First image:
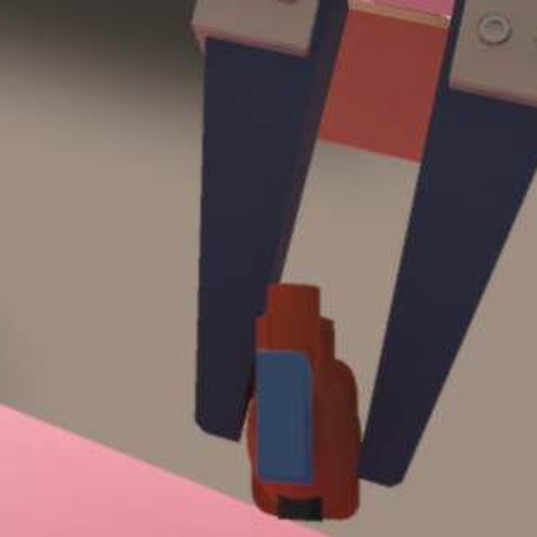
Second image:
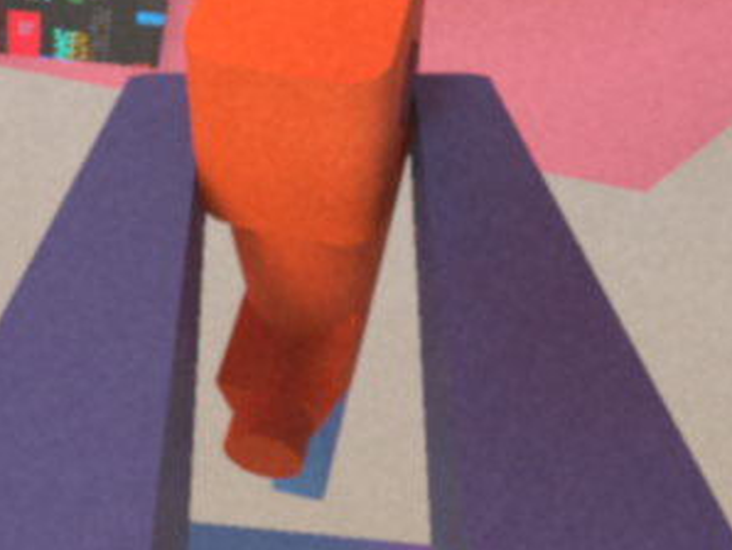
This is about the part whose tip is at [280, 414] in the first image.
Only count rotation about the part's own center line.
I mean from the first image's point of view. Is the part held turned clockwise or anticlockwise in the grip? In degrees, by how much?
Anticlockwise, 13 degrees
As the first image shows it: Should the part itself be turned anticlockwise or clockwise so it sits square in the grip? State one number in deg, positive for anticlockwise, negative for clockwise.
-13
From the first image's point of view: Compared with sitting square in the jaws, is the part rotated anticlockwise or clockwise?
Anticlockwise
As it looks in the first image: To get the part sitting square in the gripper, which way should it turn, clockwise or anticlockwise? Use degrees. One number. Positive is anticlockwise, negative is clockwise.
-13
